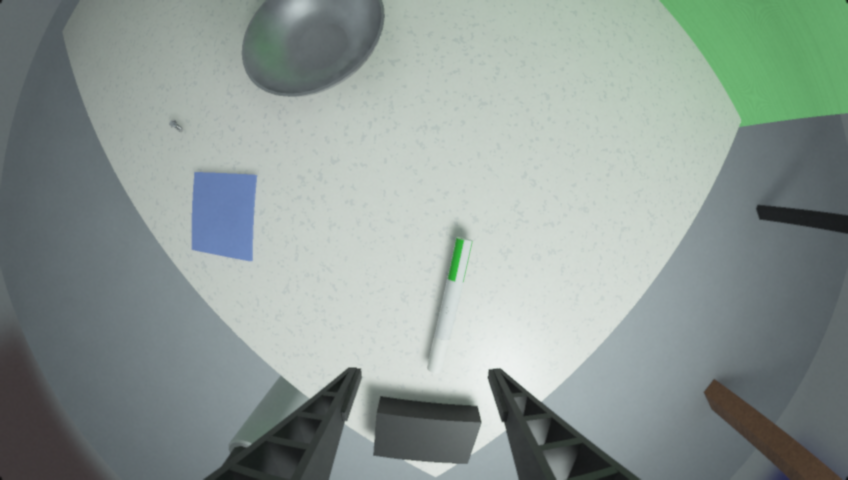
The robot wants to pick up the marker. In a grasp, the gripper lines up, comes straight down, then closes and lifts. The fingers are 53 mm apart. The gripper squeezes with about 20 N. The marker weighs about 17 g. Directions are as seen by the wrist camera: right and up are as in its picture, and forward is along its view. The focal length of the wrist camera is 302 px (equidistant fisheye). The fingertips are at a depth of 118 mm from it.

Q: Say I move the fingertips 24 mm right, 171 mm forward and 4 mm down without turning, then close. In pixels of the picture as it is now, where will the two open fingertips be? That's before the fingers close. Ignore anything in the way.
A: [421, 302] and [475, 302]

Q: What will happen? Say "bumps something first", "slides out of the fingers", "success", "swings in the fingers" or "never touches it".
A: success
